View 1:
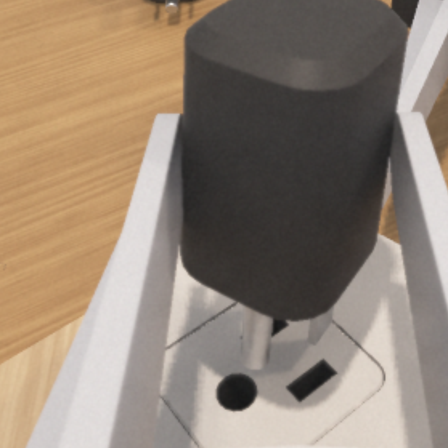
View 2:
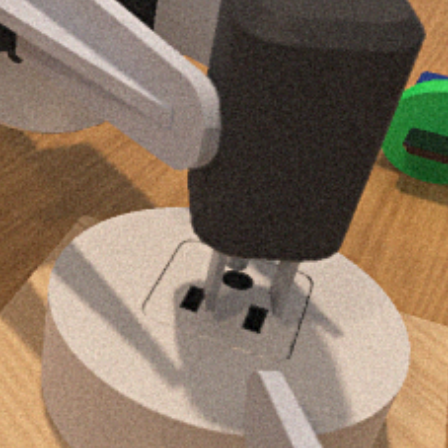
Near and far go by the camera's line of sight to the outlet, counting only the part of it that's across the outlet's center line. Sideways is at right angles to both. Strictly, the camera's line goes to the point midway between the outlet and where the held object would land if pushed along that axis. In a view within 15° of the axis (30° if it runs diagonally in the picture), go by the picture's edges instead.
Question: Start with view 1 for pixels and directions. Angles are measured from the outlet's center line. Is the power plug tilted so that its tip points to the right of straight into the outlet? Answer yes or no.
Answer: no
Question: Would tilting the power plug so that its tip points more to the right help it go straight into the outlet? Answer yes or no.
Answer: yes
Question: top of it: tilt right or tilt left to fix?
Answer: left
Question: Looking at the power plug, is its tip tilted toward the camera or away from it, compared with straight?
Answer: toward
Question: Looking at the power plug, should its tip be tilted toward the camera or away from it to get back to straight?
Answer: away
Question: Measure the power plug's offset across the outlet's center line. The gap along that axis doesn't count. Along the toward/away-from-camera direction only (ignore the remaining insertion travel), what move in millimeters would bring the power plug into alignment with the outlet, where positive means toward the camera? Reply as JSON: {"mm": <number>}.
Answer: {"mm": 2.9}
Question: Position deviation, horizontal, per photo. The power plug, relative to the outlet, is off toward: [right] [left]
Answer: Right
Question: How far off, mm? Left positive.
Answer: -1.7 mm
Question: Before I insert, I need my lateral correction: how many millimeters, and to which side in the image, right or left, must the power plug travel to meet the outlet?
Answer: 1.7 mm, left
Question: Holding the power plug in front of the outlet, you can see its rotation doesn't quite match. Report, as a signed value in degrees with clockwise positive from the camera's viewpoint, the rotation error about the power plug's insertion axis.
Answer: -20.8 degrees
